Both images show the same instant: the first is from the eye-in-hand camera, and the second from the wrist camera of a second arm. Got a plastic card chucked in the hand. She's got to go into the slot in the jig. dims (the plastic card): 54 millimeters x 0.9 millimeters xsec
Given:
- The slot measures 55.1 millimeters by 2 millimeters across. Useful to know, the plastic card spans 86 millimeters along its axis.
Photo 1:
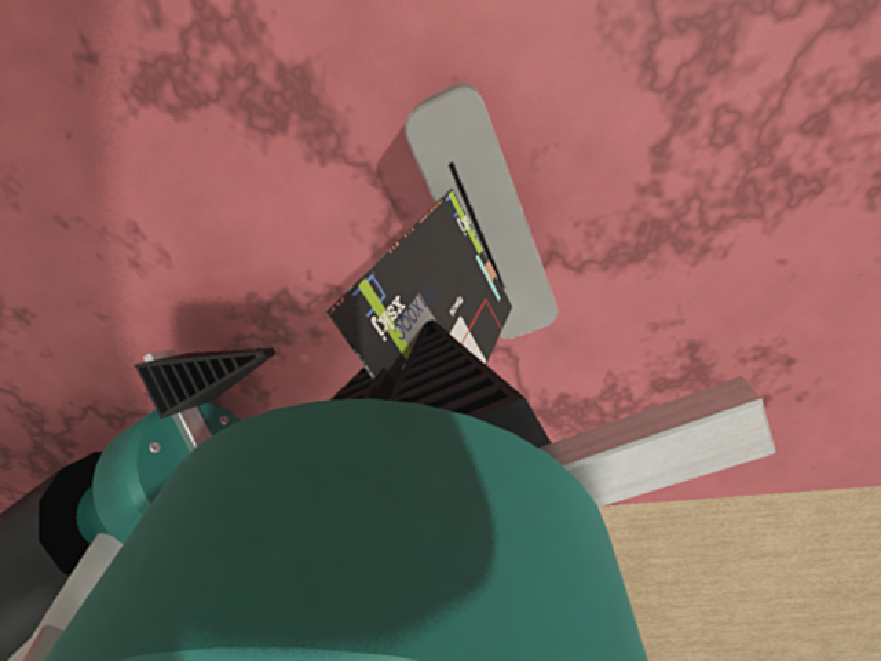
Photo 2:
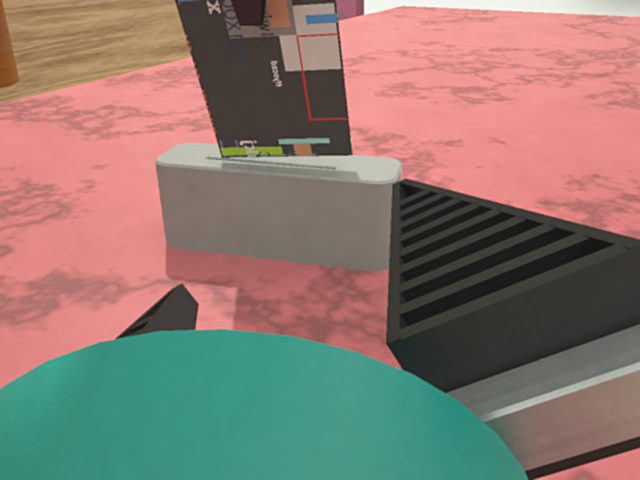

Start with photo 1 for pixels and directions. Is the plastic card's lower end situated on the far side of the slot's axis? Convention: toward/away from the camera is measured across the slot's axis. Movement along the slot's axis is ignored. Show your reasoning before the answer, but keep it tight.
Photo 1: tip at (483, 251), slot at (478, 230)
Photo 2: tip at (286, 156), slot at (269, 162)
Let g be the gap along the axis, d the offset away from photo 1's camera, and s the offset to the right in photo 1
s ≈ 1.2 mm
In photo 1 it looks 8.0 mm out along the axis: 0.32 g + 0.95 d - 0.01 s = 8.0
In photo 2 it looks 2.3 mm out along the axis: 0.94 g - 0.19 d + 0.27 s = 2.3
Solving: g = 3.6 mm, d = 7.2 mm
Final answer: Yes

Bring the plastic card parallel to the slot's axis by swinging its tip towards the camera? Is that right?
No

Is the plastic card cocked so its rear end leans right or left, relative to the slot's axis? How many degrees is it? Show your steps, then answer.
Tip at (483, 251)
50 mm back along its center line: (437, 320)
If it were straight, that would be at (490, 311)
The difference has a component of 53.9 px left
At about 3.26 px/mm, that's 53.9 / 3.26 = 16.5 mm
Its rear end leans asin(16.5 / 50) = 19° that way, so its tip points right
Final answer: Left, 19°

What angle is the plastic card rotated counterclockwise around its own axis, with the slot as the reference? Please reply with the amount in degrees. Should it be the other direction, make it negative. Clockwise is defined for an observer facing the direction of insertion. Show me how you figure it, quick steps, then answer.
Across its tip, its midline runs from (453, 191) to (510, 304)
Matched to the slot, that would run from (458, 189) to (505, 305)
So it's rolled about 5° counterclockwise
Final answer: +5
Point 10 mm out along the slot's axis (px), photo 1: (479, 239)
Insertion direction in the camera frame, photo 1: [0.04, -0.51, 0.86]
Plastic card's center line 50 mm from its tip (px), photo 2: (262, 40)
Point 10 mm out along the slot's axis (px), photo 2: (268, 139)
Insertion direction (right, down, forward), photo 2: [0.01, 0.89, 0.45]
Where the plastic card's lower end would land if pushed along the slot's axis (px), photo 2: (286, 164)
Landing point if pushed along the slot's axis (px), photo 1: (482, 247)
